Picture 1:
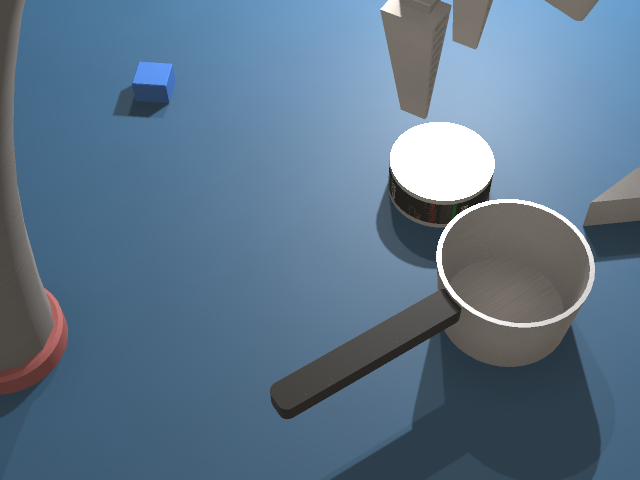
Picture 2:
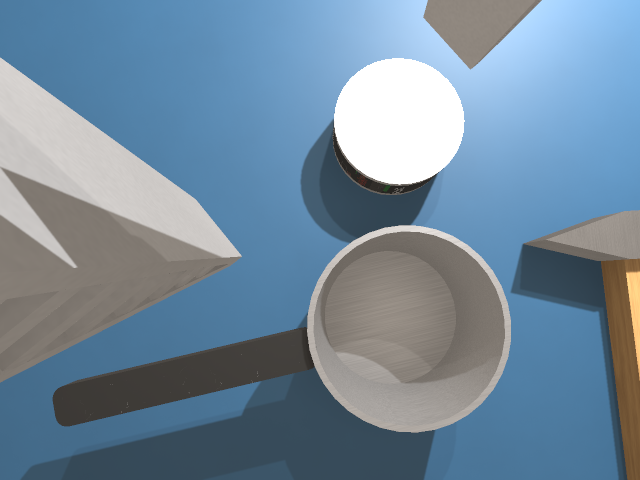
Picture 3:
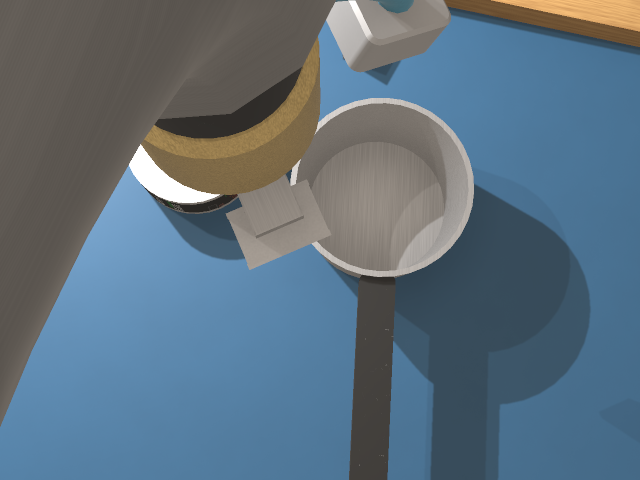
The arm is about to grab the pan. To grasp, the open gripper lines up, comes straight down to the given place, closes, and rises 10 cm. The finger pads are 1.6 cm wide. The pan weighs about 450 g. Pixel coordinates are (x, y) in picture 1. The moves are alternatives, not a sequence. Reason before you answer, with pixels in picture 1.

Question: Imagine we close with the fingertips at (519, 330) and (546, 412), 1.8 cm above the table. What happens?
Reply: Way in: clear.
The fingers overlap it by 4.9 cm from their tips.
Width at the pads: 0.8 cm
Once gripped, the pads press on it head-on.
Weight: about 450 g
Center of mass: (495, 296), 4.9 cm horizontally from the middle of where it's gripped
The pads can hold that.
Answer: It's held firmly, and lifts cleanly.

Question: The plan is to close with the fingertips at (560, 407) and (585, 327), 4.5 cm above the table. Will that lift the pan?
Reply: Way in: a finger hits the pan at (581, 303).
Answer: No.

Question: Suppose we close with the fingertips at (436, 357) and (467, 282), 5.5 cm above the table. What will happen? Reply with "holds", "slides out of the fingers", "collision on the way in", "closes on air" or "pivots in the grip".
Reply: Way in: clear.
The fingers overlap it by 1.2 cm from their tips.
Width at the pads: 2.2 cm
Once gripped, the pads press on it about 20° from head-on.
Weight: about 450 g
Center of mass: (495, 296), 4.6 cm horizontally from the middle of where it's gripped
That's more twist than the pads can resist.
Answer: pivots in the grip
